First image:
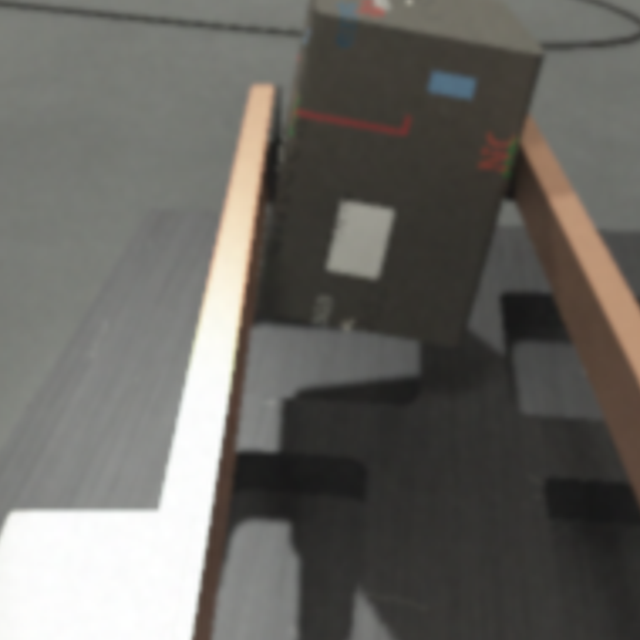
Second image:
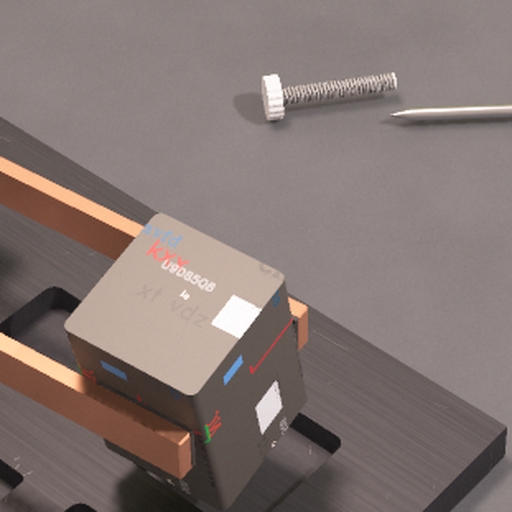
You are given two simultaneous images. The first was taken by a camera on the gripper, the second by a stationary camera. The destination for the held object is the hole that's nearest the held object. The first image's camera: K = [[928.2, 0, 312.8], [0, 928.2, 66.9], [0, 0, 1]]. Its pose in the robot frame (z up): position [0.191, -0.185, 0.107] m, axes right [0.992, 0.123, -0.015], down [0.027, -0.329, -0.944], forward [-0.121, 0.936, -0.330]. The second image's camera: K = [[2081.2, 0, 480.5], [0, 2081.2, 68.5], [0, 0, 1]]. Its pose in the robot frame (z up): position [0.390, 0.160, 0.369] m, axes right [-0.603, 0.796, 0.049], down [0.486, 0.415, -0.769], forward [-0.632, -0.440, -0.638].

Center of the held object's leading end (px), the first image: (356, 275)
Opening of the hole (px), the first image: (321, 333)
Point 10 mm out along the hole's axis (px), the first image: (320, 283)
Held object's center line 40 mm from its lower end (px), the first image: (410, 48)
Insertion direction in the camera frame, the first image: [0.01, 0.94, 0.33]
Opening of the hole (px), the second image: (237, 450)
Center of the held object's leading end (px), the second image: (207, 420)
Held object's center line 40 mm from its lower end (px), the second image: (180, 320)
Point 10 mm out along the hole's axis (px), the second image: (235, 420)
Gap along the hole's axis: 1.4 cm
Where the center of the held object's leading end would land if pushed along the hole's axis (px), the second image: (209, 461)
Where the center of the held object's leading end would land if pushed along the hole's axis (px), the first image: (356, 344)
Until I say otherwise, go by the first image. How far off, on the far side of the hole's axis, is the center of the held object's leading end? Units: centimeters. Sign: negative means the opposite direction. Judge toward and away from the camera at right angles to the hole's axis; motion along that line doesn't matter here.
-0.3
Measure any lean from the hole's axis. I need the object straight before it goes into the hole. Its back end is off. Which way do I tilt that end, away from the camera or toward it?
Toward the camera.
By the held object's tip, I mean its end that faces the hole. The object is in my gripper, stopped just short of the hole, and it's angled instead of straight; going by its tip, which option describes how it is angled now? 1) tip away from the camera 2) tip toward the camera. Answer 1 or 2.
2
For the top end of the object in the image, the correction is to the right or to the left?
left
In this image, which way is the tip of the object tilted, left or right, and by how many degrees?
Left, 12 degrees
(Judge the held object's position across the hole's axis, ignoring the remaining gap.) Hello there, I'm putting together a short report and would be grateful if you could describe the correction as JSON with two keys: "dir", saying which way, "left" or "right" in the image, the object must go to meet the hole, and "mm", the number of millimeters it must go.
{"dir": "left", "mm": 6}
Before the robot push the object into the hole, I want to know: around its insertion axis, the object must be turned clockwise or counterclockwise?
Clockwise
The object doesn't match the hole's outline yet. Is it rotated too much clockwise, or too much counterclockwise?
It's rotated too much counterclockwise.
